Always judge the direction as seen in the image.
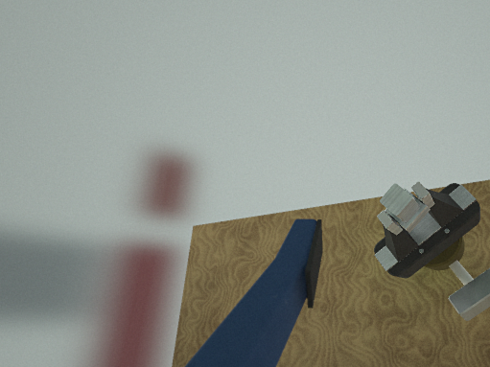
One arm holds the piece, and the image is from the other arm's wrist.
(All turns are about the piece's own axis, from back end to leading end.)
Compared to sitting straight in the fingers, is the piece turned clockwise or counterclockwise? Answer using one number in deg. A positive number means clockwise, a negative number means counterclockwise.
-9
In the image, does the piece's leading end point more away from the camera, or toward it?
toward
